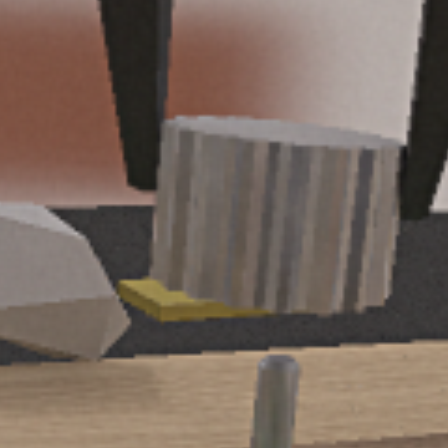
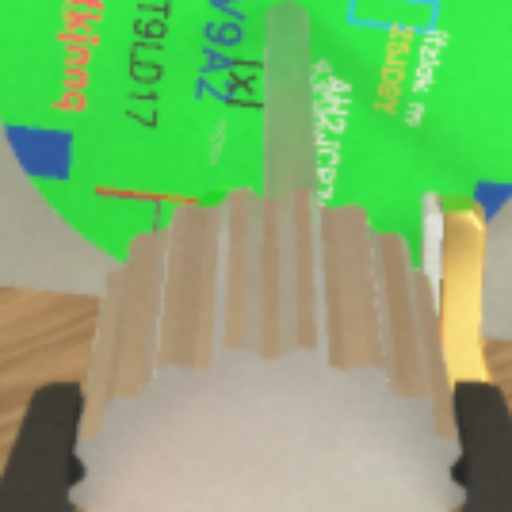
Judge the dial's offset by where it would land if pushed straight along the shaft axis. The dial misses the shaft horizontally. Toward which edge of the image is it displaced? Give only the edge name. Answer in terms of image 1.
left

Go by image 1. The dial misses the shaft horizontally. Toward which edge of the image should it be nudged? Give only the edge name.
right

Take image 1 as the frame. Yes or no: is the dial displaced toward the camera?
Yes

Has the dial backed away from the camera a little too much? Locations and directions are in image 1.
No

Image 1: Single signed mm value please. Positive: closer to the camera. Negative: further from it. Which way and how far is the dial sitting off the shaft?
2.7
